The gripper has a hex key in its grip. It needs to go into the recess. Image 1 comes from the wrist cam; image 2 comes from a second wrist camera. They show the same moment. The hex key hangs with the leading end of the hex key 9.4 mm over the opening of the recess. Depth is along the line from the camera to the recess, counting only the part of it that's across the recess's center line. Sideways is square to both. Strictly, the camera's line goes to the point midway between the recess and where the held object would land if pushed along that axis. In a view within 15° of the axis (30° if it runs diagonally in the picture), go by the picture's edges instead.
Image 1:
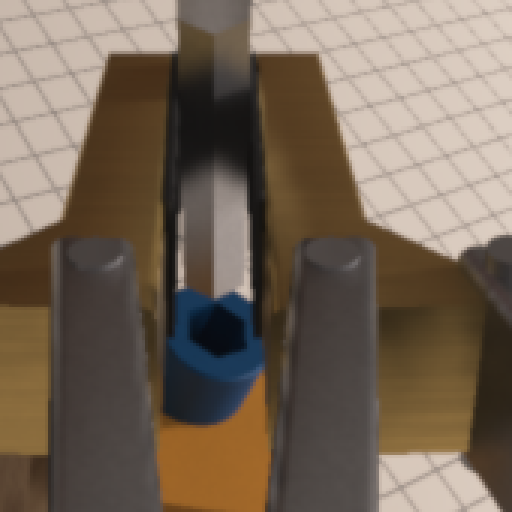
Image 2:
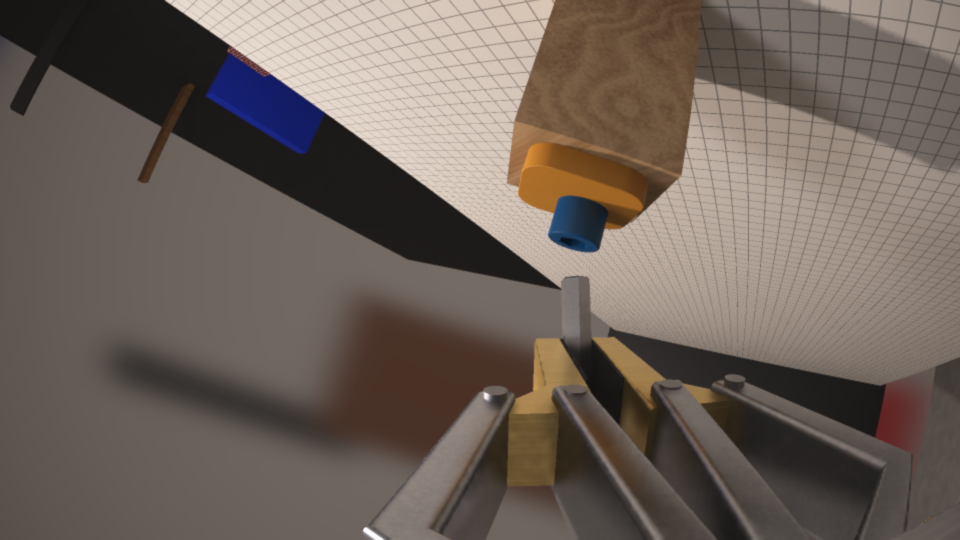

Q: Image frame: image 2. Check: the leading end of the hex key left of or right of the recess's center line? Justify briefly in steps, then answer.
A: Tip at (575, 277), recess at (573, 243)
Gap along the axis ≈ 9.4 mm
Pushed straight in, it lands at (583, 247)
Its miss has a component of 10.9 px right
Scale that way ≈ 3.4 px/mm
Offset = 10.9 / 3.4 = 3.2 mm
=> Right
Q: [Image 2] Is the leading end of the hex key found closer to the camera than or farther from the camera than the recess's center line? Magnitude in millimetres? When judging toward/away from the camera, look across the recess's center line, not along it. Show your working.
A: Image 2: tip at (575, 277), recess at (573, 243)
Image 1: tip at (213, 274), recess at (217, 330)
Let g be the gap along the axis, d the offset away from image 2's camera, and s the offset to the right in image 2
s ≈ 3.2 mm
In image 2 it looks 9.6 mm out along the axis: 0.96 g + 0.28 d = 9.6
In image 1 it looks -3.7 mm across the axis (right is positive): -0.51 d - 0.86 s = -3.7
Solving: g = 9.5 mm, d = 1.9 mm
=> 1.9 mm farther
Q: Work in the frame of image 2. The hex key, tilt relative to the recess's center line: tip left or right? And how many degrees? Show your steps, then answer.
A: Tip at (575, 277)
20 mm back along its center line: (576, 347)
If it were straight, that would be at (555, 344)
The difference has a component of 21.0 px right
At about 3.49 px/mm, that's 21.0 / 3.49 = 6.0 mm
Its tail end leans asin(6.0 / 20) = 17° that way, so its tip points left
=> 17° left
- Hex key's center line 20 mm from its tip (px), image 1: (213, 168)
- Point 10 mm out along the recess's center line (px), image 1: (241, 285)
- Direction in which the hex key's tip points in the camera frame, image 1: [0.00, 0.74, 0.68]
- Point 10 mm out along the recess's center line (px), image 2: (564, 275)
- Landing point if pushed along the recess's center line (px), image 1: (192, 316)
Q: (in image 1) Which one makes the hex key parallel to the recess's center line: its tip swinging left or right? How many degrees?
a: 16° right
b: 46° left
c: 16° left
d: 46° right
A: c
